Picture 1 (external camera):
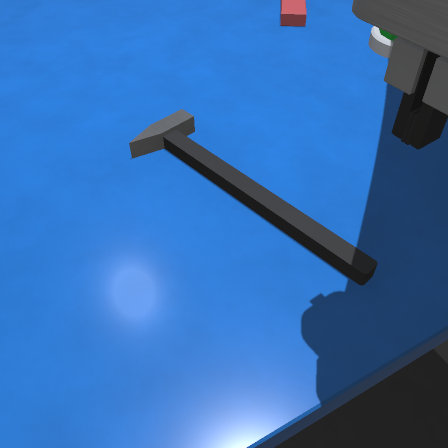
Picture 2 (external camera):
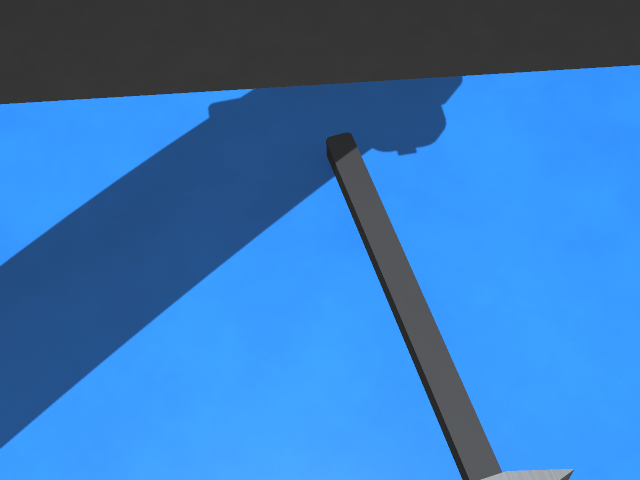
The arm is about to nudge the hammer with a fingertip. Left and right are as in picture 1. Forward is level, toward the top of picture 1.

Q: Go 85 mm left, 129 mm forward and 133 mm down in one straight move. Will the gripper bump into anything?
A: No
